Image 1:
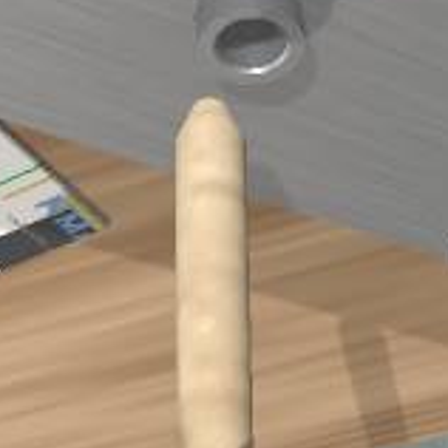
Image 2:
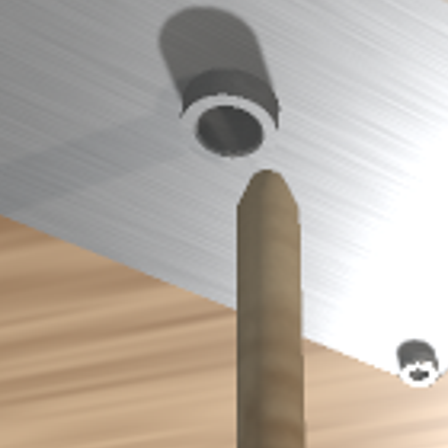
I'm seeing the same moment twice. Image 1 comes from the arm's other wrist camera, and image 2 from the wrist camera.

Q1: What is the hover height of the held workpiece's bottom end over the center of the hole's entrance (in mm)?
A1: 6.9
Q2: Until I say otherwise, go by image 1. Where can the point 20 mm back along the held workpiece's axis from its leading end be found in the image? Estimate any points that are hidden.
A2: (213, 290)
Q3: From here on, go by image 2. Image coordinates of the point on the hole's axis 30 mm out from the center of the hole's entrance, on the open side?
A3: (209, 367)
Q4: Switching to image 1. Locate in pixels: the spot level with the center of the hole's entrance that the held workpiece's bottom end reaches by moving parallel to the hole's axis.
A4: (205, 52)
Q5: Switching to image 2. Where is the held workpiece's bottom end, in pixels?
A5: (267, 181)
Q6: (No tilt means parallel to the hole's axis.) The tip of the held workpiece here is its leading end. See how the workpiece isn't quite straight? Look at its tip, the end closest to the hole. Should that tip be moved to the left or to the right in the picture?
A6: Right
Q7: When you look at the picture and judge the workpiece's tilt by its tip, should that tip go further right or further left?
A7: The tip should go further right.
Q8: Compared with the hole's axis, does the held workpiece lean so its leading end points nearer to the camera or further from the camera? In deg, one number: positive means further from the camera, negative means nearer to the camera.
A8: -1
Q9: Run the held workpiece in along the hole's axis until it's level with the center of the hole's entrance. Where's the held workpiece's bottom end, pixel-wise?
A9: (271, 130)
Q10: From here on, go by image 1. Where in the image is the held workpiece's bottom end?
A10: (210, 111)
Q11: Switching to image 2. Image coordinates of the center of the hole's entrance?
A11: (229, 132)
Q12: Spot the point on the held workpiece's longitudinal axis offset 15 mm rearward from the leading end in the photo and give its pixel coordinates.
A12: (269, 302)
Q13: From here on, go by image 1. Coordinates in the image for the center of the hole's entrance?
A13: (251, 46)
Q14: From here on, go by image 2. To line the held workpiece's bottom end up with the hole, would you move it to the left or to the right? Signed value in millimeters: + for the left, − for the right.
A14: 4.4
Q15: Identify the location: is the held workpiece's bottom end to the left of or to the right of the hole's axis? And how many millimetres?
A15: 4.4 mm right
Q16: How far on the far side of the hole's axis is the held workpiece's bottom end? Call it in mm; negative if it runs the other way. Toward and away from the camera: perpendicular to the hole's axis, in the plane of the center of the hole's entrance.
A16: -0.9
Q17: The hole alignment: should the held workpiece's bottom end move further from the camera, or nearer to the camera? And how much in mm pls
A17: 0.9 mm further
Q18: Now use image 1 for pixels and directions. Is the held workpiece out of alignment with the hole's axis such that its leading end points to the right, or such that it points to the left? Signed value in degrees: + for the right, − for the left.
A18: 4
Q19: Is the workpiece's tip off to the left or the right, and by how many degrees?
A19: The right, 4°
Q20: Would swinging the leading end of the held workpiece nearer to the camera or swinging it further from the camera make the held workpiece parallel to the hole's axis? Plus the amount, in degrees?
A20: 2 degrees nearer
